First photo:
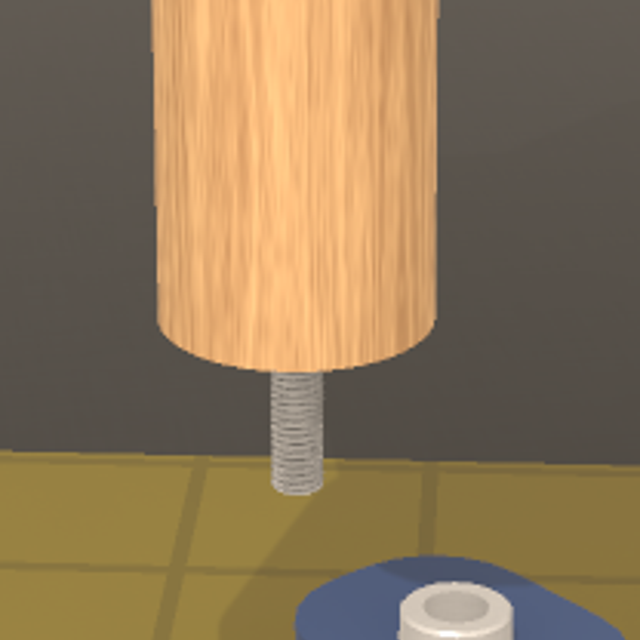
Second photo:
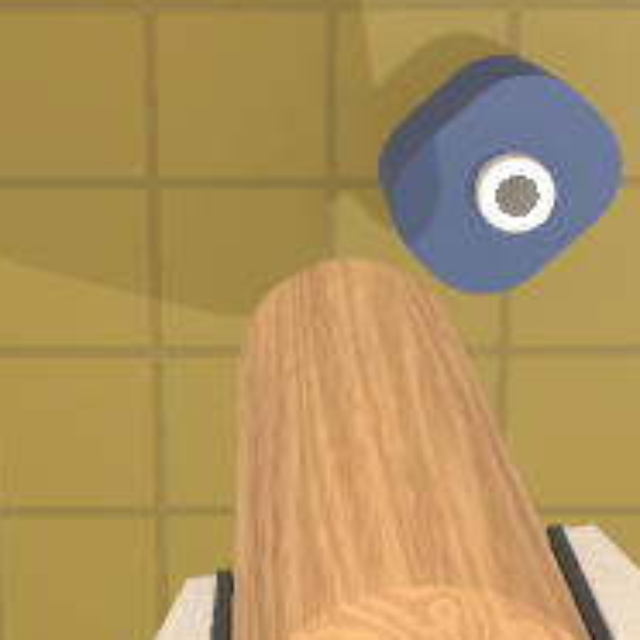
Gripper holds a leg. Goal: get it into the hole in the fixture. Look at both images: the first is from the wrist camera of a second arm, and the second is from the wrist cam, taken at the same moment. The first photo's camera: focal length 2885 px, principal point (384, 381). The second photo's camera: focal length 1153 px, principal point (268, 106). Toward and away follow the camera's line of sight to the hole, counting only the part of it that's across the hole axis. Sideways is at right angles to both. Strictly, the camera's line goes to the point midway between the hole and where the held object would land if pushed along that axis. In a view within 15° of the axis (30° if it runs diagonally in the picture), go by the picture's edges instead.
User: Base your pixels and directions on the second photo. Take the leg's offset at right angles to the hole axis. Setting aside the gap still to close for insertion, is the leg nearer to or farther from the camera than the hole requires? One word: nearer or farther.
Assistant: farther

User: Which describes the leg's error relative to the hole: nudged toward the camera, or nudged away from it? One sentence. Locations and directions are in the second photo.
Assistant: It's nudged away from the camera.

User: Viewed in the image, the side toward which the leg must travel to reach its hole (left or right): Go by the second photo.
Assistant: Right

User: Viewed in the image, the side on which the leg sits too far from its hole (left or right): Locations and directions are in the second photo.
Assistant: Left

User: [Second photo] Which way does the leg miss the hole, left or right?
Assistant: left
